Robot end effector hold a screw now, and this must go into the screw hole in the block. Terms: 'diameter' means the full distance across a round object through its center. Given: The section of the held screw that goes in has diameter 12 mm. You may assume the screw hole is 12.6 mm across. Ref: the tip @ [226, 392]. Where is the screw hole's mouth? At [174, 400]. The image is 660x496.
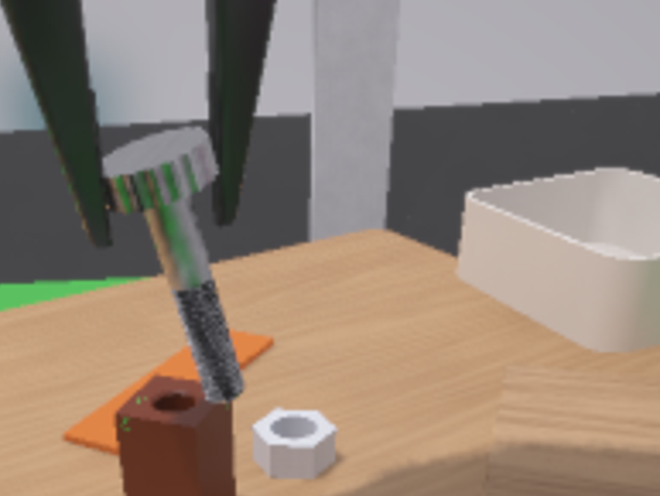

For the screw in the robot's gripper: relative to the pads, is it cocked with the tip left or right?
Right

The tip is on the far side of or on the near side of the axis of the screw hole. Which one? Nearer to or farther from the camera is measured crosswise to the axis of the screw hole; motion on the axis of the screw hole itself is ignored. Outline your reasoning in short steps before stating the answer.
Tip at [226, 392], screw hole at [174, 400]
Gap along the axis ≈ 5.3 mm
Pushed straight in, it lands at [226, 409]
Its miss has a component of 12.1 px to the near side
Scale that way ≈ 1.6 px/mm
Offset = 12.1 / 1.6 = 7.6 mm
Answer: Near side

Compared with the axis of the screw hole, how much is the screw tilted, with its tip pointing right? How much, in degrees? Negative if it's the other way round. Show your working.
Tip at [226, 392]
50 mm back along its center line: [173, 223]
If it were straight, that would be at [218, 212]
The difference has a component of 45.4 px left
At about 4.01 px/mm, that's 45.4 / 4.01 = 11.3 mm
Its back end leans asin(11.3 / 50) = 13° that way, so its tip points right
Answer: 13

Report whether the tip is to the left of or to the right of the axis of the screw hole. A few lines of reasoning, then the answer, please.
Tip at [226, 392], screw hole at [174, 400]
Gap along the axis ≈ 5.3 mm
Pushed straight in, it lands at [226, 409]
Its miss has a component of 51.6 px right
Scale that way ≈ 3.43 px/mm
Offset = 51.6 / 3.43 = 15.0 mm
Answer: Right

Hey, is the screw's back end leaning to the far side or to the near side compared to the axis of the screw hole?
Near side

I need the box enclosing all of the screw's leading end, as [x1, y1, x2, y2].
[206, 381, 245, 404]

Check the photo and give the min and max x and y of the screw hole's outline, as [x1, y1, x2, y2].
[153, 391, 195, 411]

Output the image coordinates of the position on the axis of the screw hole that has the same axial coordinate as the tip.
[173, 384]
